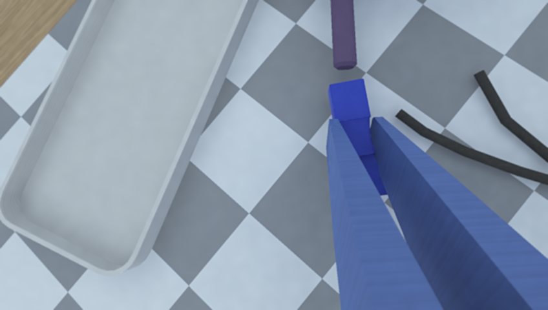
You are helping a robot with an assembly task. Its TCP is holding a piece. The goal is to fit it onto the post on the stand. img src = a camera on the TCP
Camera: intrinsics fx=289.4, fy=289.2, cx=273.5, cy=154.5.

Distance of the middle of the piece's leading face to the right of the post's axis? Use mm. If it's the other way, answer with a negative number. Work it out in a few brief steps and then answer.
Leading end at [344, 85], post at [345, 67]
Gap along the axis ≈ 8.3 mm
Pushed straight on, it lands at [344, 70]
Its miss has a component of 1.3 px left
Scale that way ≈ 2.05 px/mm
Offset = 1.3 / 2.05 = 0.6 mm
So: -0.6

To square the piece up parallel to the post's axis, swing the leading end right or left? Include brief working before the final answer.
Leading end at [344, 85]
30 mm back along its center line: [355, 143]
If it were straight, that would be at [347, 144]
The difference has a component of 7.6 px right
At about 2.11 px/mm, that's 7.6 / 2.11 = 3.6 mm
Its rear end leans asin(3.6 / 30) = 7° that way, so its leading end points left
So: Right

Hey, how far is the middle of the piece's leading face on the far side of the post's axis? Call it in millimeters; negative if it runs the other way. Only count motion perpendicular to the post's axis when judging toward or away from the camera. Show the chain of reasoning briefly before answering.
Leading end at [344, 85], post at [345, 67]
Gap along the axis ≈ 8.3 mm
Pushed straight on, it lands at [344, 70]
Its miss has a component of 2.1 px to the far side
Scale that way ≈ 0.83 px/mm
Offset = 2.1 / 0.83 = 2.5 mm
So: 2.5

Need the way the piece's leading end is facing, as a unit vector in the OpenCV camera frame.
[-0.14, -0.98, 0.12]
